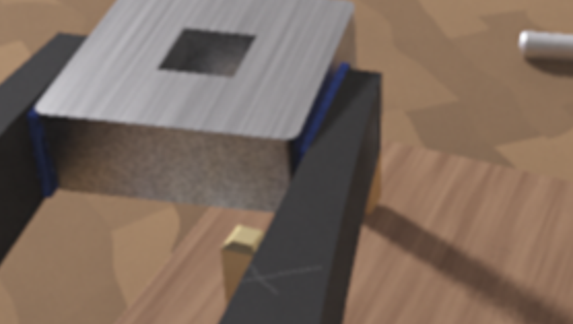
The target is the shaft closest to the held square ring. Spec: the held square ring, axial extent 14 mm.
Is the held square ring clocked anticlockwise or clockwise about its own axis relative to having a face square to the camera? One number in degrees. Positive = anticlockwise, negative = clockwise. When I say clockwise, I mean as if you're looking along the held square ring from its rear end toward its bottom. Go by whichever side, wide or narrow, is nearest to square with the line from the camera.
-23
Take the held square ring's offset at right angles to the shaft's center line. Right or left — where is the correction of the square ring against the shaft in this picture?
Right
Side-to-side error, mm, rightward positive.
-3 mm
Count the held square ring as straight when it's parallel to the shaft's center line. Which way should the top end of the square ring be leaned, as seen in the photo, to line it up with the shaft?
Right
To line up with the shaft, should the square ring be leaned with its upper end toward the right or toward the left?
Its upper end should be leaned toward the right.
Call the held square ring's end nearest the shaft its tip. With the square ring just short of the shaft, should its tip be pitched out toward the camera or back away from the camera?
Out toward the camera
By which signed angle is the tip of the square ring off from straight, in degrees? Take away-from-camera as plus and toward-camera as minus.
+3°
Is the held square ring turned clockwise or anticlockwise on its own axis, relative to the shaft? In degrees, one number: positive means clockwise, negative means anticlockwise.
-9
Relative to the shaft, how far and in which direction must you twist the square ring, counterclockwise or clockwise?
Twist it 9° clockwise.
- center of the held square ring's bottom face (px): (218, 127)
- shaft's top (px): (246, 235)
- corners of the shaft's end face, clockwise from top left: (241, 226), (262, 231), (252, 245), (230, 239)
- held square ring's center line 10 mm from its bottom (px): (211, 73)
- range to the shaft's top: 19.0 cm
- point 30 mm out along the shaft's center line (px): (235, 79)
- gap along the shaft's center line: 21 mm
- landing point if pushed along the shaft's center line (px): (227, 234)
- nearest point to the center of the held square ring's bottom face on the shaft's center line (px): (238, 128)
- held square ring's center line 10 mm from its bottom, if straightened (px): (213, 71)
